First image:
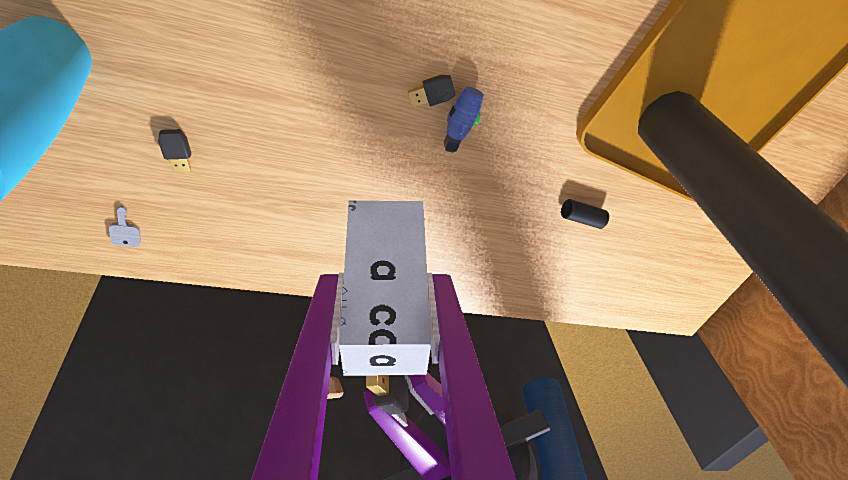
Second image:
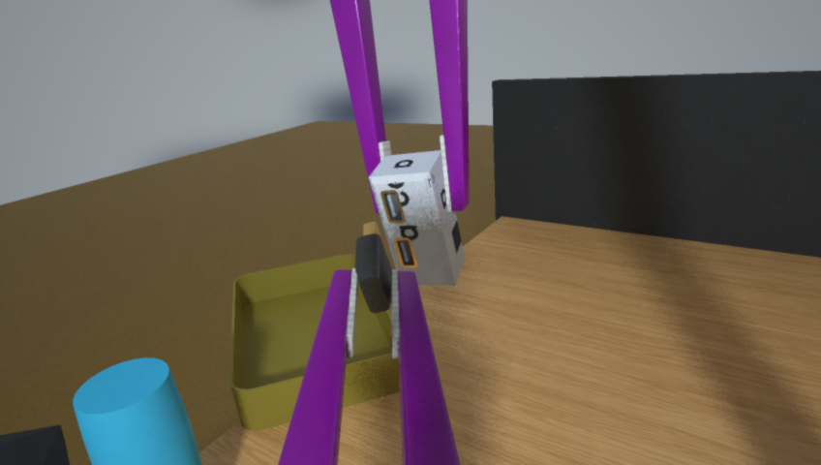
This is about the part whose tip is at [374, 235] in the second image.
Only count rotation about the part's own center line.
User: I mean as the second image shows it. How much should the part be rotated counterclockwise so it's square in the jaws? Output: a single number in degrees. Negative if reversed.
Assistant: -17
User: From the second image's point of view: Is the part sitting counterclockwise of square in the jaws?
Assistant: yes
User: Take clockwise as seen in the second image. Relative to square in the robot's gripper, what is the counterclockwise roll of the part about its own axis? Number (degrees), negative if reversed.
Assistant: 17
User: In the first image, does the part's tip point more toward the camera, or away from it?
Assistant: toward
